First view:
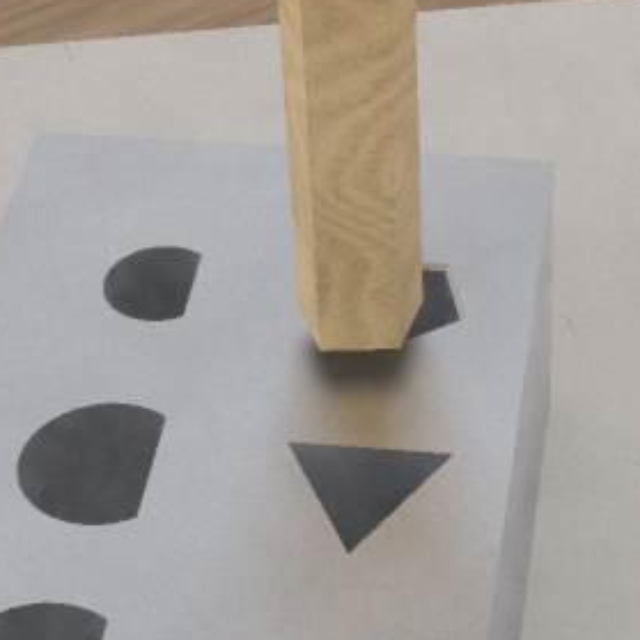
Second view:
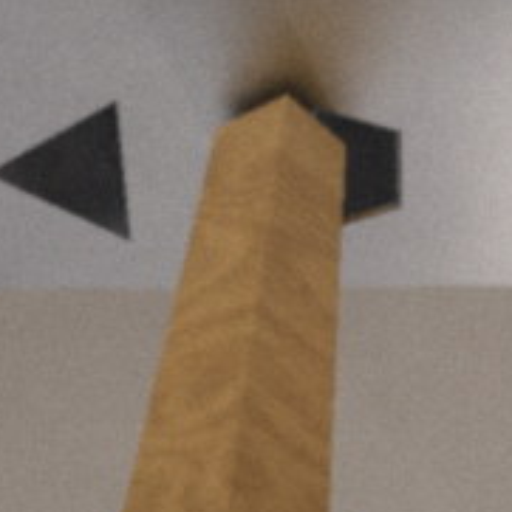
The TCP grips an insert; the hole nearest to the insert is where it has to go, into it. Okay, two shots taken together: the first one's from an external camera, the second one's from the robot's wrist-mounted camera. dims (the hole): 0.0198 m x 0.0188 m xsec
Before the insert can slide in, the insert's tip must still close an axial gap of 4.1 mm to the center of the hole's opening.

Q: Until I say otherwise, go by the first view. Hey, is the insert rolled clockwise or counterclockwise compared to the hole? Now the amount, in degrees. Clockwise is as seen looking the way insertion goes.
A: Clockwise, 27.7°
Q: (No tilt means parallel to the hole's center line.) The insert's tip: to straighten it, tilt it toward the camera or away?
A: Away, by 1.9°.
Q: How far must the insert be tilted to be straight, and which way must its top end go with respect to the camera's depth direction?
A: 1.9 degrees, top end toward the camera
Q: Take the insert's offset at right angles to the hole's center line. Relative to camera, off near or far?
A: Near
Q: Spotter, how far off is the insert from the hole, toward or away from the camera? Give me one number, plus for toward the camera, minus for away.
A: +8 mm
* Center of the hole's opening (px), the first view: (400, 298)
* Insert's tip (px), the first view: (360, 315)
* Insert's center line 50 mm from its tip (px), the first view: (348, 41)
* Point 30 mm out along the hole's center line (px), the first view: (394, 146)
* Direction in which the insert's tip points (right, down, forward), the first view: [0.04, 0.79, 0.61]
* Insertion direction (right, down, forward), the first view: [0.04, 0.77, 0.64]
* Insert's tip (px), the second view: (278, 155)
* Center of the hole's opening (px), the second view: (341, 170)
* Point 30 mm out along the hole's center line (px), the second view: (329, 274)
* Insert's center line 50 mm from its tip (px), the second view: (250, 350)
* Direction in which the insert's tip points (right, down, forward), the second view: [-0.02, -0.37, 0.93]
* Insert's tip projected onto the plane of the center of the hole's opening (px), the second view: (281, 143)
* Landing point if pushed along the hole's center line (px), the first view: (361, 334)
